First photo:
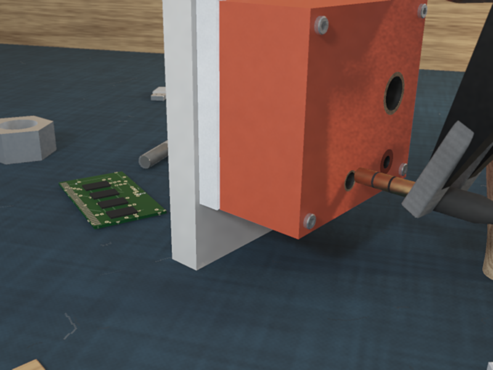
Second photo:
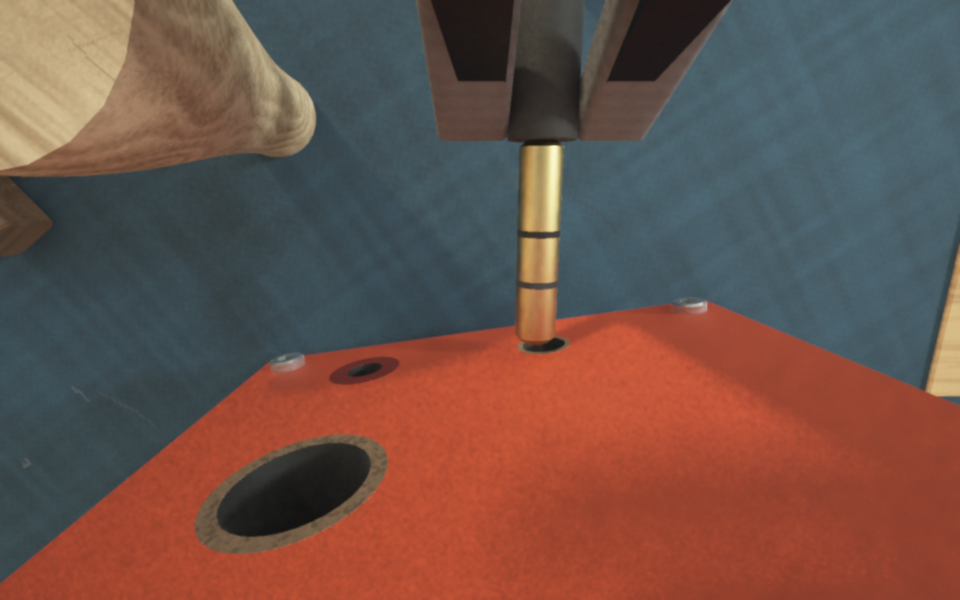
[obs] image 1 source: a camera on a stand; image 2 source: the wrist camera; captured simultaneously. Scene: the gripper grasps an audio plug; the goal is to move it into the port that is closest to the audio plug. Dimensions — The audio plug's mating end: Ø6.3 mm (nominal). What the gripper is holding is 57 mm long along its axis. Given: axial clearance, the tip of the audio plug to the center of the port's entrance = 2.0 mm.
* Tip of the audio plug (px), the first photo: (357, 174)
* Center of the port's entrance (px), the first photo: (350, 180)
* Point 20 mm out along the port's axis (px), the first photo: (396, 194)
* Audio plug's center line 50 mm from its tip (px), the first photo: (477, 209)
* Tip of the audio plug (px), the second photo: (534, 339)
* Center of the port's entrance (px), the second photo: (543, 344)
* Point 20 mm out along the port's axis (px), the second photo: (530, 224)
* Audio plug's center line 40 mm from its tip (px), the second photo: (544, 61)
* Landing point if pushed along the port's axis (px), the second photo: (536, 351)
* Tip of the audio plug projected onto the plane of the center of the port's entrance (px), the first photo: (352, 173)
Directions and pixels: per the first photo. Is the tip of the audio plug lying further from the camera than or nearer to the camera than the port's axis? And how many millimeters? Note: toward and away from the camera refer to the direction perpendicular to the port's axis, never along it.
Further, 0.5 mm
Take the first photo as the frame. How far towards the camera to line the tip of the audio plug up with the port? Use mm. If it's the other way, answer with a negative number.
0.5
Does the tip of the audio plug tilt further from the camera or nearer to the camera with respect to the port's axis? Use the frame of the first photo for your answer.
Further
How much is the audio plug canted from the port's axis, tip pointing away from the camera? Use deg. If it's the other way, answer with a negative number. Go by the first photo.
8
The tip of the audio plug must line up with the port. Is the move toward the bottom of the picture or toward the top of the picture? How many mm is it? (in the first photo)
Down, 3.1 mm
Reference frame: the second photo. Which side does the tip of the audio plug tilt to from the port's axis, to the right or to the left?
Left
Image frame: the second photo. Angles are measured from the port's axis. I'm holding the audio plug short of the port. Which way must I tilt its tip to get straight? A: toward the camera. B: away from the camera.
A
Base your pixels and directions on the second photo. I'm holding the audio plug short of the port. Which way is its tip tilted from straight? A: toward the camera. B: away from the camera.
B
